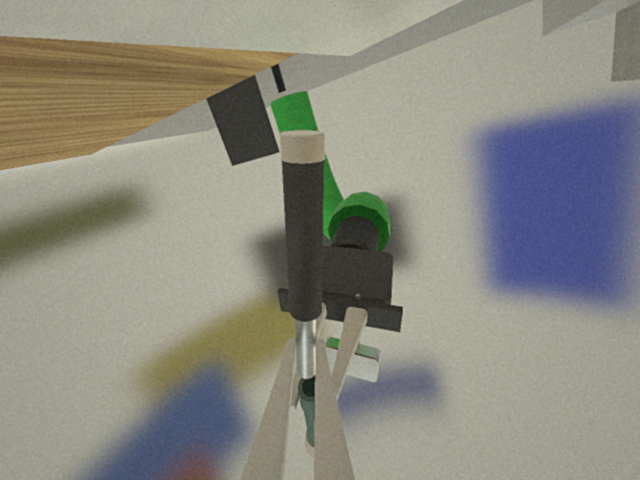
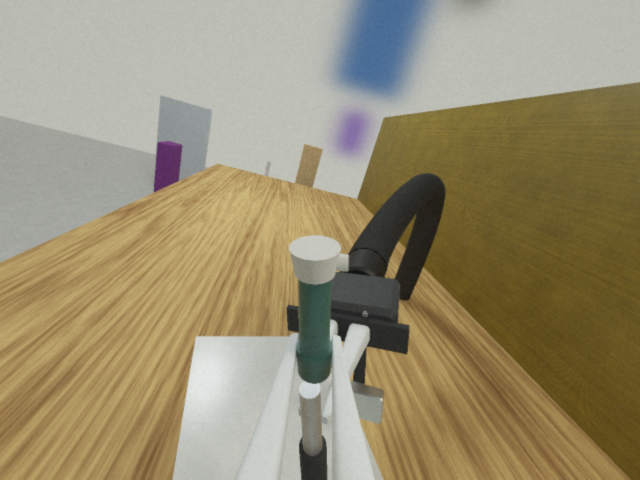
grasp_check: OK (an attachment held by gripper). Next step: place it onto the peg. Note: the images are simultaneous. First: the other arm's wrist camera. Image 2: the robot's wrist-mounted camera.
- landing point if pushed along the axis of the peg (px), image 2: [315, 389]
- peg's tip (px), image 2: [309, 388]
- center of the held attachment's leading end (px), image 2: [314, 368]
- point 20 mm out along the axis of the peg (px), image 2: [308, 358]
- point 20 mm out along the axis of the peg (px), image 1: [307, 391]

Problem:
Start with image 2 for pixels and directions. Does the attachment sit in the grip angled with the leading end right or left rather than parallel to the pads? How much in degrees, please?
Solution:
0°
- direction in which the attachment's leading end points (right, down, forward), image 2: [-0.01, 0.91, 0.41]
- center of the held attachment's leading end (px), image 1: [312, 386]
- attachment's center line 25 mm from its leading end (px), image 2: [314, 331]

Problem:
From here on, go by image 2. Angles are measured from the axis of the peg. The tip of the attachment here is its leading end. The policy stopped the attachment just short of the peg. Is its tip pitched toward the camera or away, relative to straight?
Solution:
Its tip is pitched away from the camera.
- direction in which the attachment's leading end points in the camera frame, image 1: [-0.07, -0.87, -0.49]
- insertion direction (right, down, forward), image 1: [0.00, -0.90, -0.43]
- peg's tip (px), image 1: [306, 369]

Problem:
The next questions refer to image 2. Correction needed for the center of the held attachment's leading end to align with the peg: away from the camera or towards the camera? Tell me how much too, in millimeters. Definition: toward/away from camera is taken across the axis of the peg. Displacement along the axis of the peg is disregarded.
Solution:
0.6 mm away
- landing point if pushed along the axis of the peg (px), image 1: [312, 370]

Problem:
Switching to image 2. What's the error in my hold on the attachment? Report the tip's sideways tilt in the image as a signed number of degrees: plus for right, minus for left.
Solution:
-2°

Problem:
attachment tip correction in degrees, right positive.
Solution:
2

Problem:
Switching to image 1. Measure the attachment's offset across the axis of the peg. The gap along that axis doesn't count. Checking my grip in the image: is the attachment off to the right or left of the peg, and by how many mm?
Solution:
Right, 2.9 mm
